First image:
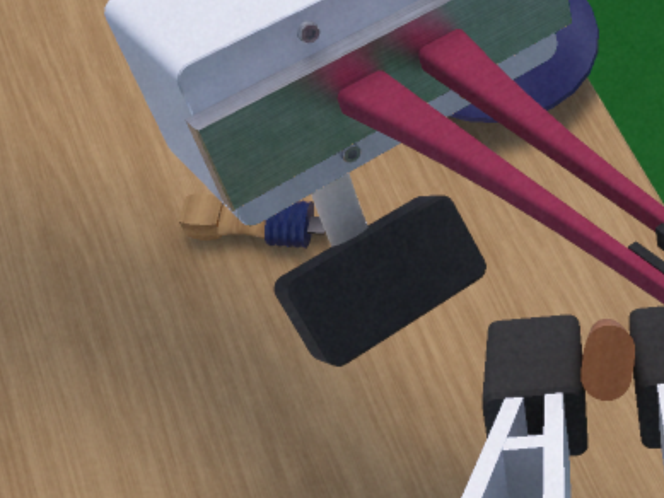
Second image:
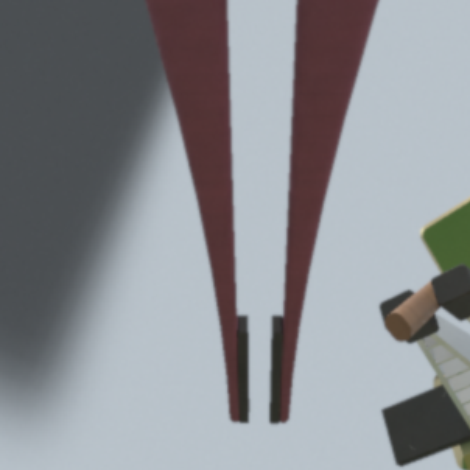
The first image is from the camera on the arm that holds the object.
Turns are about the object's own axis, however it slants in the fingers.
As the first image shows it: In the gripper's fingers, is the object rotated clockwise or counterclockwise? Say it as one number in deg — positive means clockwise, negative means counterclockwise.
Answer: 12
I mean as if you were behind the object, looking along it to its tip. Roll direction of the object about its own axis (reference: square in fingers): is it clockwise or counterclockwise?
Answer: Clockwise
